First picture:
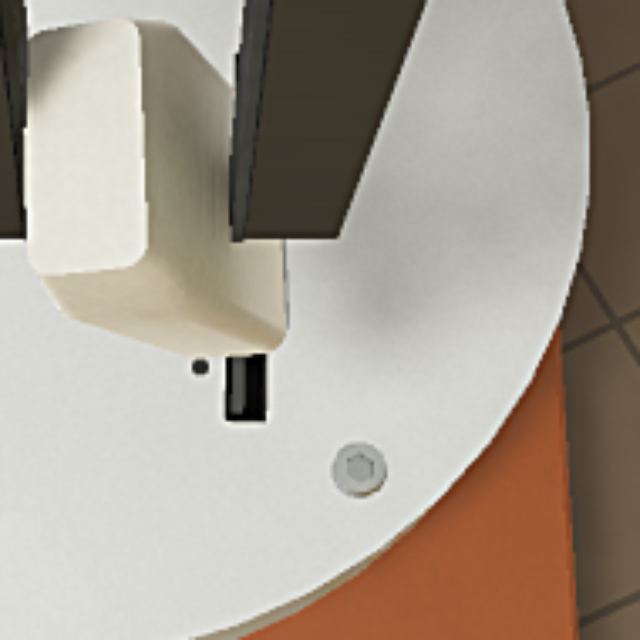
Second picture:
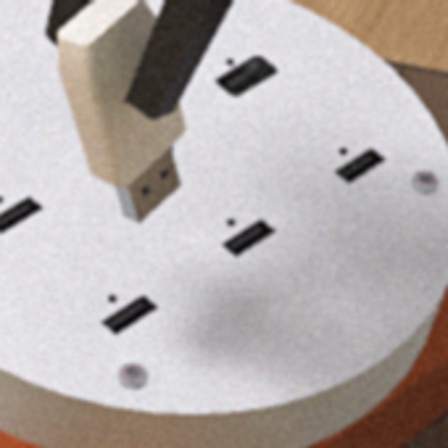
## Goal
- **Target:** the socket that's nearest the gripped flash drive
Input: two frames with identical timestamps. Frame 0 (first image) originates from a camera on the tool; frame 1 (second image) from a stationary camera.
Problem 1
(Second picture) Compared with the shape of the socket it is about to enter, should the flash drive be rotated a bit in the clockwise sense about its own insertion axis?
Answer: Yes

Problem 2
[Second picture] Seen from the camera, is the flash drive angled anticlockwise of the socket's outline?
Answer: Yes

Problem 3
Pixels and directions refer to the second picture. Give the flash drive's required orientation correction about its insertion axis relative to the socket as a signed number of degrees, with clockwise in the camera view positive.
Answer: 3°

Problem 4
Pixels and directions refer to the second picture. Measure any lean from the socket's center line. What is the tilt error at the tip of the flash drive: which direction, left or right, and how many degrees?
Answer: Right, 21°

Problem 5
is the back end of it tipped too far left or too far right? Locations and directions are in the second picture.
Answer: left

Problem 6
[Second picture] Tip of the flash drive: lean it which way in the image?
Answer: Left
